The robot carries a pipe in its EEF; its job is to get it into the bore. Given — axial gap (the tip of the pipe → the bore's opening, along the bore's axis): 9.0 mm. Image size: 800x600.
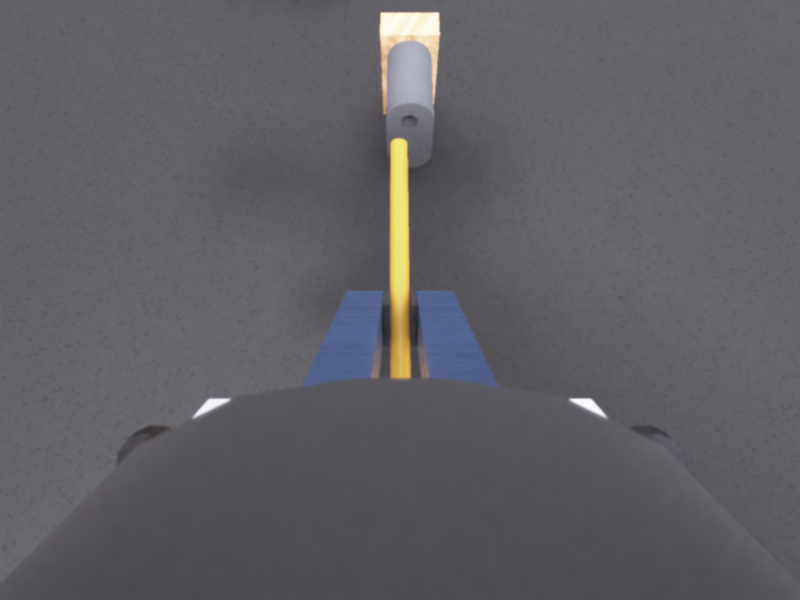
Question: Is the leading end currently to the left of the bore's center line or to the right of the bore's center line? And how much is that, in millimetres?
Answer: 3.9 mm left
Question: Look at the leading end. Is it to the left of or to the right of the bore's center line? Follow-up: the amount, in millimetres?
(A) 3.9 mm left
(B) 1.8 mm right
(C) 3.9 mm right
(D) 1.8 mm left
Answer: A
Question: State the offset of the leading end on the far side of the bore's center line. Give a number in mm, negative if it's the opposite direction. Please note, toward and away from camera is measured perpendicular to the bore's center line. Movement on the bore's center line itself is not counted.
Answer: +2.0
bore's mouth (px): x=409, y=121
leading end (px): x=398, y=144
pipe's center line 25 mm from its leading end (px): x=399, y=200
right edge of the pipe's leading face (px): x=407, y=144
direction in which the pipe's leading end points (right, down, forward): [-0.01, -0.91, 0.40]
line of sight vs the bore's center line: 46°
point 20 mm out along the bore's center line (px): x=409, y=164
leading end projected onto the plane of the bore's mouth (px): x=398, y=125
